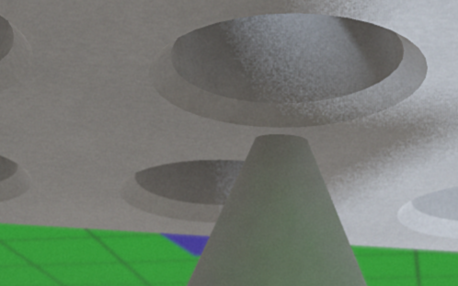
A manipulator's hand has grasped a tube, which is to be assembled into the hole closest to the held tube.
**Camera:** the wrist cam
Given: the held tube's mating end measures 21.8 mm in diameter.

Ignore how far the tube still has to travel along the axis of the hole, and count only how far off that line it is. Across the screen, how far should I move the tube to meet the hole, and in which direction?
0.7 mm to the right
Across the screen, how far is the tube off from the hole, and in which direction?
0.7 mm to the left
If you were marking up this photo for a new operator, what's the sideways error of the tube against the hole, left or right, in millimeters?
Left, 0.7 mm
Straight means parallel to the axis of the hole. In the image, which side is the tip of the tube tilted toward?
Right
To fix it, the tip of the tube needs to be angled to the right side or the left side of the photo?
It needs to be angled to the left side.
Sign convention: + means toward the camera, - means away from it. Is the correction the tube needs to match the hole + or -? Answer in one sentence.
The correction is +.
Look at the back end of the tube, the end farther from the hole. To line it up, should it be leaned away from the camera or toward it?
Toward it
